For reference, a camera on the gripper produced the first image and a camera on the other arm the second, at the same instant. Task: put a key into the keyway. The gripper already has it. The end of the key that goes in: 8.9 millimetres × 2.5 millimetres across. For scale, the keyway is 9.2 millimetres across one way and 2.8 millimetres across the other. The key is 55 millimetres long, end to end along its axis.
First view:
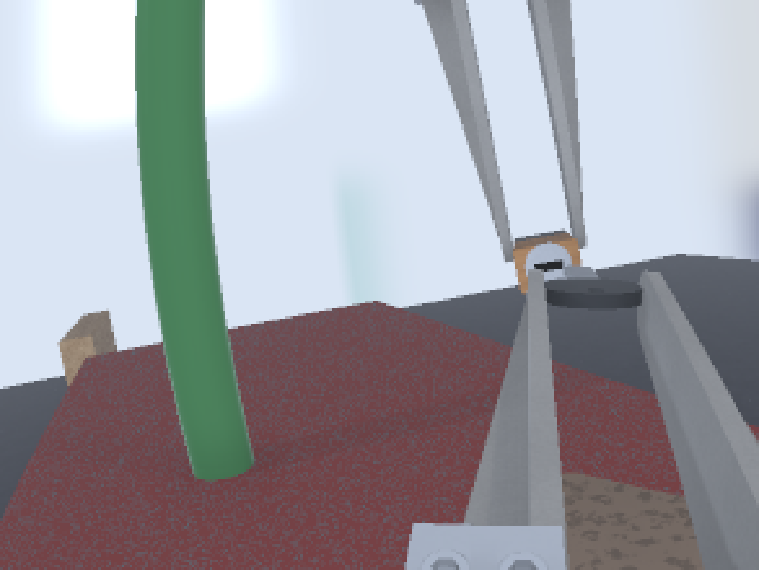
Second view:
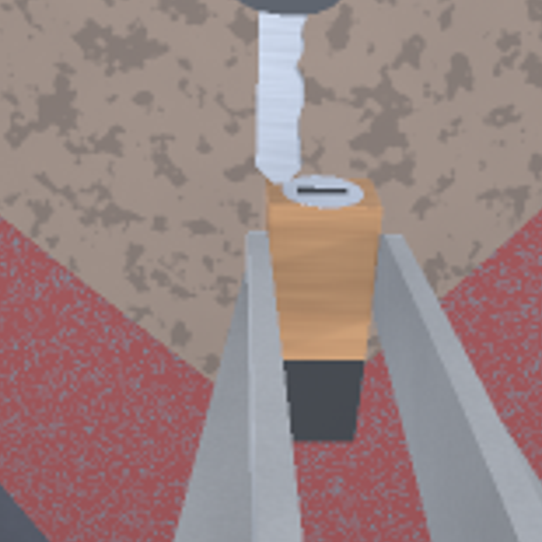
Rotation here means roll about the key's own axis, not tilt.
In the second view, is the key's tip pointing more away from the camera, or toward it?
away

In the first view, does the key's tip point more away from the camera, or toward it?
away

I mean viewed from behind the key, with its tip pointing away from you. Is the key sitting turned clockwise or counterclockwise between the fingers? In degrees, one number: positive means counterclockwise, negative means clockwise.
0
